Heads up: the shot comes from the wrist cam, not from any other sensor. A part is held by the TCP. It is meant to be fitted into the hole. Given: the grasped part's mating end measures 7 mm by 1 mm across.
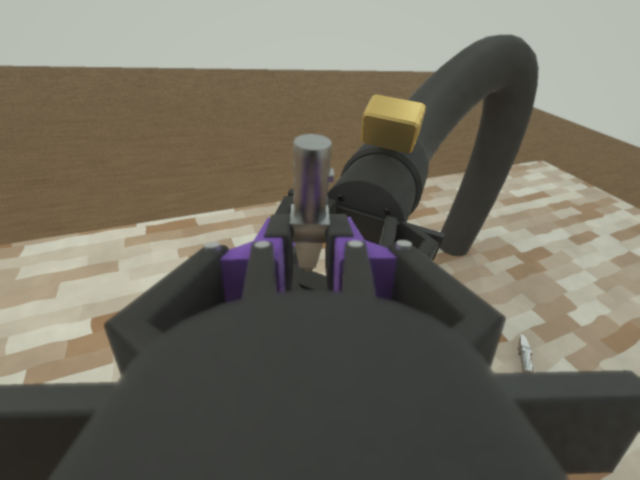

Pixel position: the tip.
(307, 271)
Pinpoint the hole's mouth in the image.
(306, 288)
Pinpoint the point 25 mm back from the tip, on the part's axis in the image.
(309, 231)
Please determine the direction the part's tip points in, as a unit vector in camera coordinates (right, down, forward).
[-0.06, 0.72, 0.69]
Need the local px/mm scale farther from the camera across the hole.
1.7
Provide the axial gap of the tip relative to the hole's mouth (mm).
11
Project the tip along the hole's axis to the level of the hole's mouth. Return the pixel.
(307, 284)
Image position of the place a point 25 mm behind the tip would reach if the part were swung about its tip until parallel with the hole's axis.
(306, 234)
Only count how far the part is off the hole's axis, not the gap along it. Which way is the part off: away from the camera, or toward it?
away
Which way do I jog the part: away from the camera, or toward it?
toward
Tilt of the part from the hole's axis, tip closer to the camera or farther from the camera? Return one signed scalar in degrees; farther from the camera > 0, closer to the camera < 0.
-4
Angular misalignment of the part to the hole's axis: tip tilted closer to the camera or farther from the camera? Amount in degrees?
4 degrees closer
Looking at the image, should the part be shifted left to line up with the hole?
Yes
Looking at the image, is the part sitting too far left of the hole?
No
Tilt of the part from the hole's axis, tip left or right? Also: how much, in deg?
2 degrees left
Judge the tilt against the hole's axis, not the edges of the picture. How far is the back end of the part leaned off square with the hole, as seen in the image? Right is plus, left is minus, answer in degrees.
2°
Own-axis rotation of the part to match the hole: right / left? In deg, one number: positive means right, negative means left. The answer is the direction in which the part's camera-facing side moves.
-25
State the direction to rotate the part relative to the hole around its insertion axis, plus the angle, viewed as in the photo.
clockwise, 25°
